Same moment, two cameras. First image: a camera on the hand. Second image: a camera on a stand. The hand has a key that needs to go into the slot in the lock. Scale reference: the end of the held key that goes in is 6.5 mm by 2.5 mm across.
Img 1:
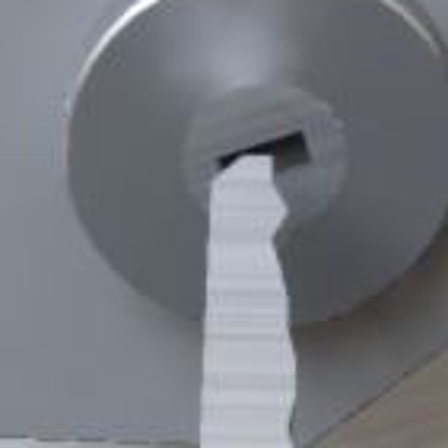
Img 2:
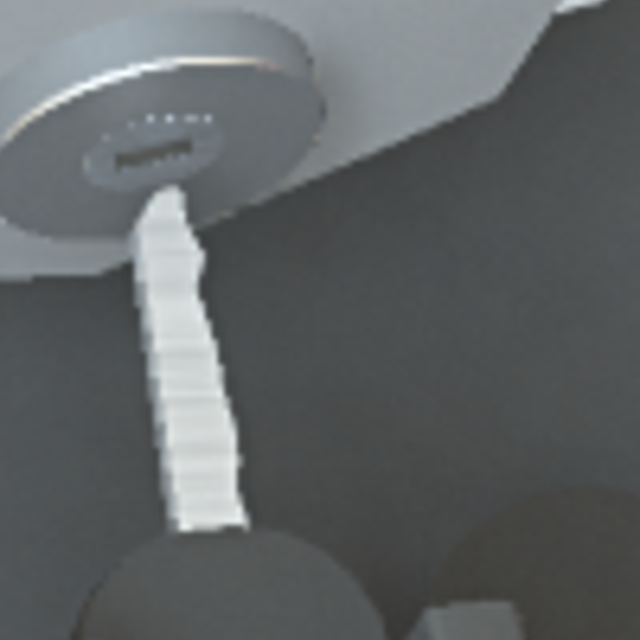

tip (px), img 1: (257, 169)
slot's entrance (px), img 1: (264, 159)
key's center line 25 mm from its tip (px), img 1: (251, 415)
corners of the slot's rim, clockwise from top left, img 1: (215, 157), (301, 129), (312, 162), (227, 189)
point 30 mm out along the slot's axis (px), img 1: (282, 378)
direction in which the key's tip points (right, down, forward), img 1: [0.02, -0.80, 0.61]
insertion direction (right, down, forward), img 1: [-0.02, -0.66, 0.75]
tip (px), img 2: (165, 194)
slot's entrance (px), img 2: (154, 153)
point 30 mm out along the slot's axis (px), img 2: (234, 456)
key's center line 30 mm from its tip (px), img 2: (211, 529)
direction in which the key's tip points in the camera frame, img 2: [-0.15, -0.94, 0.29]
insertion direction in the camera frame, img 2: [-0.26, -0.86, 0.44]
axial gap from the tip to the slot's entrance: 5.3 mm
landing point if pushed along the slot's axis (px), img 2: (151, 142)
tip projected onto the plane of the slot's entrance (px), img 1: (254, 135)
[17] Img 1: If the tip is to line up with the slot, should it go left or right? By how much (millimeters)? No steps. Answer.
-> right, 0.6 mm
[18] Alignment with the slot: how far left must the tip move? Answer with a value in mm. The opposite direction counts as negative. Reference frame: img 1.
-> -0.6
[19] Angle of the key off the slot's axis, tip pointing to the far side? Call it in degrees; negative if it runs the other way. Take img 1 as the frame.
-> -11
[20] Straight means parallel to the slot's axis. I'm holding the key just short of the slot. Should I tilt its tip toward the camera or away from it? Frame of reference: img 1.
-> Away from the camera.
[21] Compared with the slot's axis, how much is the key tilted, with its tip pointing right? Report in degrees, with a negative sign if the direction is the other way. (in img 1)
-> 4
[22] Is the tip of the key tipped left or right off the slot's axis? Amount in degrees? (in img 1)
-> right, 4°
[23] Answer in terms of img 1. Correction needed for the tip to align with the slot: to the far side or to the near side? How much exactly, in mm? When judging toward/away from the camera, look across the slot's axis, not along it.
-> far side, 2.0 mm
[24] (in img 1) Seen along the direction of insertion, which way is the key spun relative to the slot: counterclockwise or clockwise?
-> It's spun clockwise.
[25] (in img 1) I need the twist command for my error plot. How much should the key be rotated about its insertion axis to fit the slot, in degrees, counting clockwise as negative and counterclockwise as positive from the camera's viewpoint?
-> 19°
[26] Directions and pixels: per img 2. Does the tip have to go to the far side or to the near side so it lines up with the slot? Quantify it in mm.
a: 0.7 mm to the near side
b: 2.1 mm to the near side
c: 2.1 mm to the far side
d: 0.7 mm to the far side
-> c
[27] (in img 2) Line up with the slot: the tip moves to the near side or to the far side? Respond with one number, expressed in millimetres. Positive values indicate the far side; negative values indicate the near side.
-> 2.1
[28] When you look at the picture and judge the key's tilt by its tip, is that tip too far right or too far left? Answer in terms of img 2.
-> The tip is too far right.
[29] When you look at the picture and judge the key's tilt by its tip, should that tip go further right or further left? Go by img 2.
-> The tip should go further left.
